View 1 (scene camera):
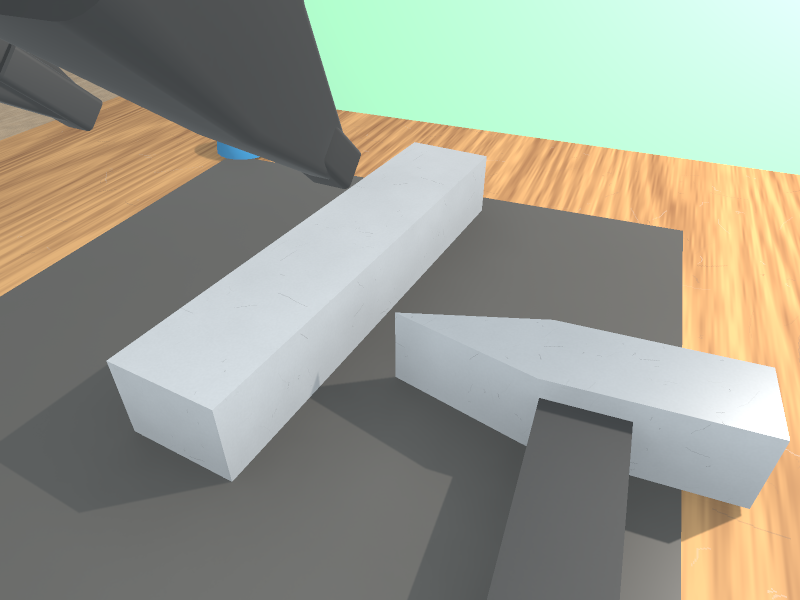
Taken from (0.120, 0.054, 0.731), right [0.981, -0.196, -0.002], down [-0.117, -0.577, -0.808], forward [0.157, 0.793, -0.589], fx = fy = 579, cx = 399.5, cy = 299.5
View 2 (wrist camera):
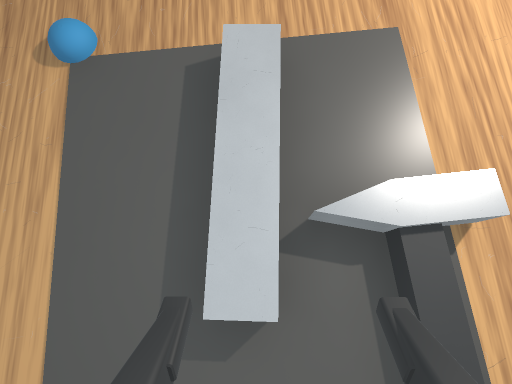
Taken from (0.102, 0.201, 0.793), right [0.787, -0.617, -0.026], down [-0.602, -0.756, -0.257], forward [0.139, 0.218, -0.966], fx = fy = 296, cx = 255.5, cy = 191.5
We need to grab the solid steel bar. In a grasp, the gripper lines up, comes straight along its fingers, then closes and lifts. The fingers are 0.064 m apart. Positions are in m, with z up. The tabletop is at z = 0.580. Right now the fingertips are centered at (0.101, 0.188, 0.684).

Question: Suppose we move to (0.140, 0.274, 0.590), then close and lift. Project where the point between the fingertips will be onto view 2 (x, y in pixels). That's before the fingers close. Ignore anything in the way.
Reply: (242, 156)

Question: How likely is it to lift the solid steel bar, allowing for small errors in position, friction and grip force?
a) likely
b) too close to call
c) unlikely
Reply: b

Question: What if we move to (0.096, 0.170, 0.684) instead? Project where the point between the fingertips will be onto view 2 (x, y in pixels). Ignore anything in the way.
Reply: (307, 356)

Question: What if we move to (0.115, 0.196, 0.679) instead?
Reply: (298, 258)

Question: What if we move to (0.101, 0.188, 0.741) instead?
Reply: (306, 342)

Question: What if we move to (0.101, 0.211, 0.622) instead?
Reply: (249, 257)

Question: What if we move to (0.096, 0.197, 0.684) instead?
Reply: (257, 291)

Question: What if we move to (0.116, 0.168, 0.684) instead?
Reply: (354, 322)

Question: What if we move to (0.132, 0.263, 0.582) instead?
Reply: (243, 176)

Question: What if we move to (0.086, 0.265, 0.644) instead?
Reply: (163, 190)
